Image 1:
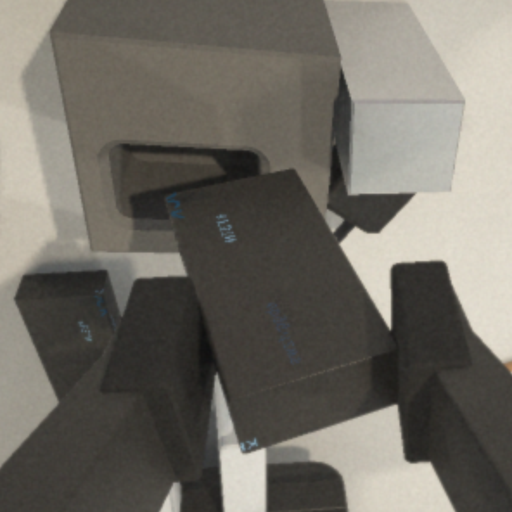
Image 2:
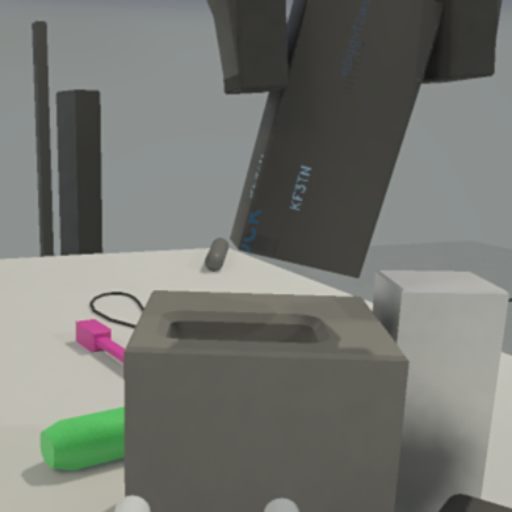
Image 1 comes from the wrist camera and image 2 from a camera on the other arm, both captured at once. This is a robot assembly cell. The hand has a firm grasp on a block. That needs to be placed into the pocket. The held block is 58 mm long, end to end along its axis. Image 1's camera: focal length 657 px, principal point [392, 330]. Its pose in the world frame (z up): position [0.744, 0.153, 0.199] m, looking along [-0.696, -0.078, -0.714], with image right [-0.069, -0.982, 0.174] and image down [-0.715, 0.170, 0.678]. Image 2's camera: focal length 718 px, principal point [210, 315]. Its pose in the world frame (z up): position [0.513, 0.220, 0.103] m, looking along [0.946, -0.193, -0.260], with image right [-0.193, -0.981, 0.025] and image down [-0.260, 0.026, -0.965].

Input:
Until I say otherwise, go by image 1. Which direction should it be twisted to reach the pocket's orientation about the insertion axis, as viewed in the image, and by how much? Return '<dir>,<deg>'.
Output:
clockwise,9
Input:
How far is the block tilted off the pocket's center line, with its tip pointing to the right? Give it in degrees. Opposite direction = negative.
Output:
-13
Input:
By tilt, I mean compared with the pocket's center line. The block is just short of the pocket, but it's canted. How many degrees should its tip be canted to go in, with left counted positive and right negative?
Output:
-13°
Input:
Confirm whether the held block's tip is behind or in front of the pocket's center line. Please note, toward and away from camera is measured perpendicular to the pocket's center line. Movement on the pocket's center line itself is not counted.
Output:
in front
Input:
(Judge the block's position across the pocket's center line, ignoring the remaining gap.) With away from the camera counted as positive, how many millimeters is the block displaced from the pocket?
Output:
-5.4 mm
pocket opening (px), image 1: [188, 189]
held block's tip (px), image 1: [236, 209]
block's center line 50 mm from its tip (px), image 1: [306, 368]
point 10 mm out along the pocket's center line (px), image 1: [186, 213]
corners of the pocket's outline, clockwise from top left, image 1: [105, 147], [262, 155], [260, 226], [116, 222]
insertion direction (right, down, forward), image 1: [-0.17, -0.68, 0.71]
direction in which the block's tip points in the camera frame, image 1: [-0.39, -0.66, 0.65]
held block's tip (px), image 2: [293, 258]
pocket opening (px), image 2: [242, 325]
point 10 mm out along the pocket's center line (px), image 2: [243, 282]
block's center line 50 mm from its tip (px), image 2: [360, 28]
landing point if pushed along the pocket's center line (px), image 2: [289, 321]
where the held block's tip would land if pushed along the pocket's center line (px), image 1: [236, 174]
